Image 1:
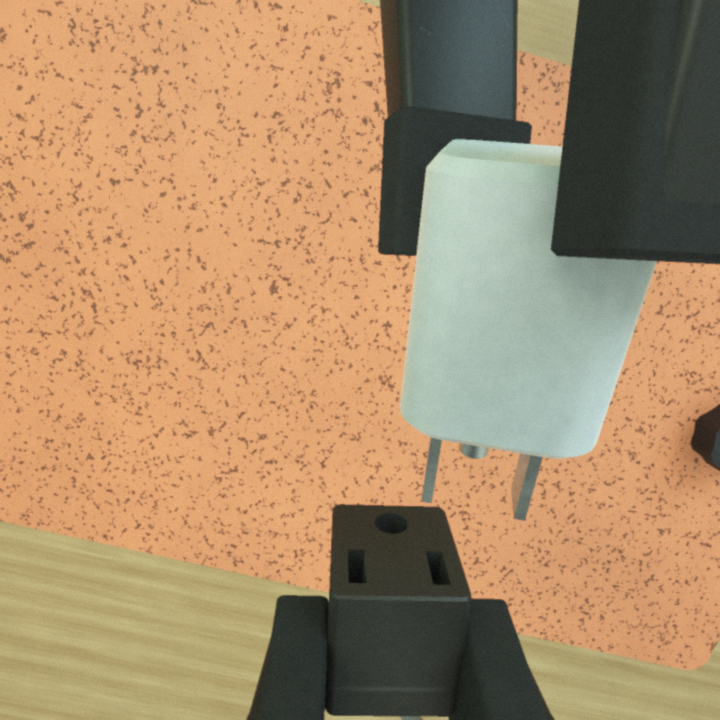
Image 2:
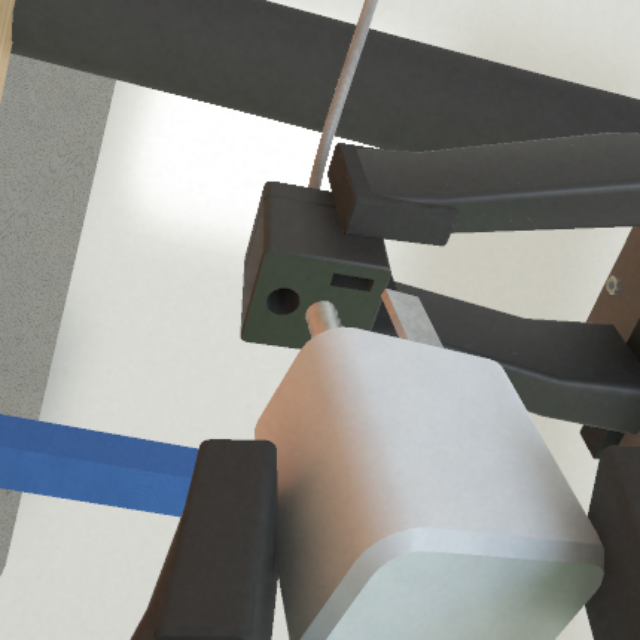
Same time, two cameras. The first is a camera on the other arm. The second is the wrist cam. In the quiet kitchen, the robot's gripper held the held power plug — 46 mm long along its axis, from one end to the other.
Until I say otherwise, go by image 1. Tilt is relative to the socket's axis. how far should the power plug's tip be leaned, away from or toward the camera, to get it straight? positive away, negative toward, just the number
-9.2°
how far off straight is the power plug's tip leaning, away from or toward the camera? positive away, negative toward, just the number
+9.2°
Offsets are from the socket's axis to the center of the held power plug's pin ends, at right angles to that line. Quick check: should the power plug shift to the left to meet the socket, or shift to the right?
It should shift to the left.
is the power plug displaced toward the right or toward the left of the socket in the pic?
toward the right
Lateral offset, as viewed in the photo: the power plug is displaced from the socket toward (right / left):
Right
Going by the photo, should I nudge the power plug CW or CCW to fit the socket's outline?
Nudge it 13.0° CCW.
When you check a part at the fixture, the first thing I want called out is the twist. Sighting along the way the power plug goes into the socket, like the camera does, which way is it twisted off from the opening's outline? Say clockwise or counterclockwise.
clockwise
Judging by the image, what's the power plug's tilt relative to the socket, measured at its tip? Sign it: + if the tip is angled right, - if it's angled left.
-2.4°
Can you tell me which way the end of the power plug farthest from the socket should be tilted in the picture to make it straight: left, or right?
Left
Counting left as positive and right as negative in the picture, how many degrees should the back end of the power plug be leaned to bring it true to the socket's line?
2.4°
